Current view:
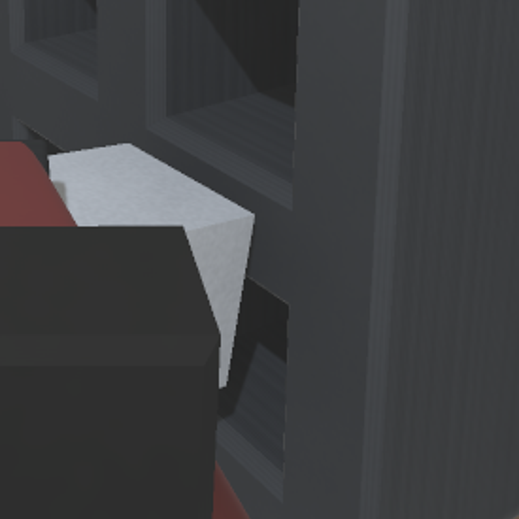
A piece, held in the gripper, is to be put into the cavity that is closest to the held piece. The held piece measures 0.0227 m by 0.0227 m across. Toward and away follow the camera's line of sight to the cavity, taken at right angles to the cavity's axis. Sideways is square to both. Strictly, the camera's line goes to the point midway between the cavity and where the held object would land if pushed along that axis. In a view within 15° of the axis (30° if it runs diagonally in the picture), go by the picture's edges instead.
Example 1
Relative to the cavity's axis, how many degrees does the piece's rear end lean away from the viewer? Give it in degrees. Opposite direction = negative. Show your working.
If it were straight, the piece would be seen about 57° from end-on
It's seen about 48° from end-on
Its rear end leans 57 - 48 = 9° toward the viewer, so its tip points away from the viewer
Answer: -9

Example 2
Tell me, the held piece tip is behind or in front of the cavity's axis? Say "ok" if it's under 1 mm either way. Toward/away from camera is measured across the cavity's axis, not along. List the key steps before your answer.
Tip at [174, 256], cavity at [209, 343]
Gap along the axis ≈ 4.5 mm
Pushed straight in, it lands at [201, 247]
Its miss has a component of 30.2 px toward the viewer
Scale that way ≈ 4.12 px/mm
Offset = 30.2 / 4.12 = 7.3 mm
Answer: in front

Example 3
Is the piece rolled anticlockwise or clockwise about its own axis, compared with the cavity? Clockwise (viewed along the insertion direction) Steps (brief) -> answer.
Across its tip, its midline runs from [162, 335] to [186, 176]
Matched to the cavity, that would run from [164, 336] to [184, 174]
So it's rolled about 2° clockwise
Answer: clockwise

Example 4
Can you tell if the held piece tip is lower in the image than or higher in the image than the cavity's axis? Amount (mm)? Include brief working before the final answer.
Tip at [174, 256], cavity at [209, 343]
Gap along the axis ≈ 4.5 mm
Pushed straight in, it lands at [201, 247]
Its miss has a component of 92.7 px toward the top of the picture
Scale that way ≈ 8.15 px/mm
Offset = 92.7 / 8.15 = 11.4 mm
Answer: higher, 11.4 mm

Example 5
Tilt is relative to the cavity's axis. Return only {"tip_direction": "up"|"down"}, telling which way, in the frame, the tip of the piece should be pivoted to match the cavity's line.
{"tip_direction": "up"}
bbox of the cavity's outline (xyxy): [154, 224, 276, 479]
